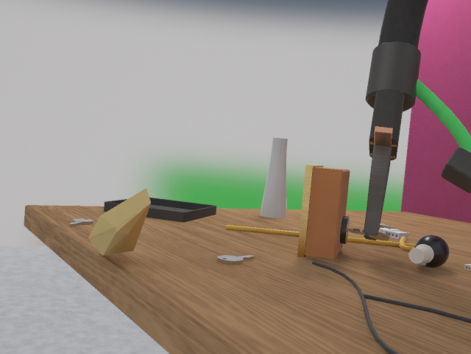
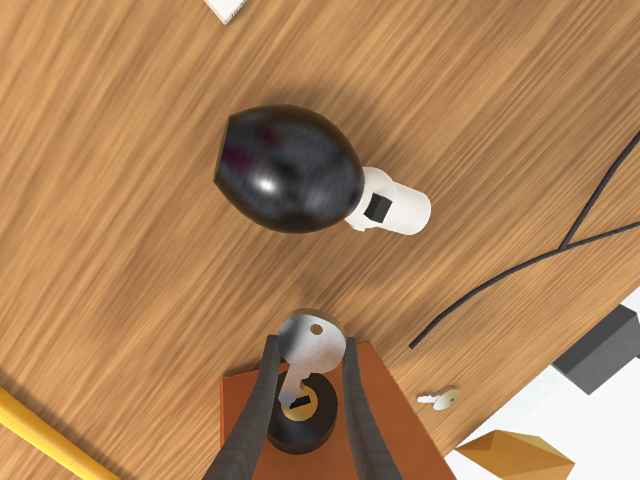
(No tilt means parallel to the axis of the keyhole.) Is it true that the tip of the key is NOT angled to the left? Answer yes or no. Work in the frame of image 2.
no
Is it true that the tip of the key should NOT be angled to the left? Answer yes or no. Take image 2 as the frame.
yes
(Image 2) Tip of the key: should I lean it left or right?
Right.
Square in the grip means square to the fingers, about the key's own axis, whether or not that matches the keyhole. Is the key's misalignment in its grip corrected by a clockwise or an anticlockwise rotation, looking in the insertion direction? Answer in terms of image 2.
Anticlockwise
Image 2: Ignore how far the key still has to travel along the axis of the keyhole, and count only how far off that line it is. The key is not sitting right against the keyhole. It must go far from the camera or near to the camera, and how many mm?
Far from the camera, by 1.2 mm.
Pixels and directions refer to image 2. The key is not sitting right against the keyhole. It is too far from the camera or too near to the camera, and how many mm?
Too near to the camera, by 1.2 mm.
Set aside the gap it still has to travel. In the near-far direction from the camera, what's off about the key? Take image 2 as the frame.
It's too near the camera.
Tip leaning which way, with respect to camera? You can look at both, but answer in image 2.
Toward the camera.
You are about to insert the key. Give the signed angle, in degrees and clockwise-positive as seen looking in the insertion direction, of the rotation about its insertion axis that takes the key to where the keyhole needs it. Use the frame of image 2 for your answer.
-30°
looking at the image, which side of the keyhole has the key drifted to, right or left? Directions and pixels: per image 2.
left
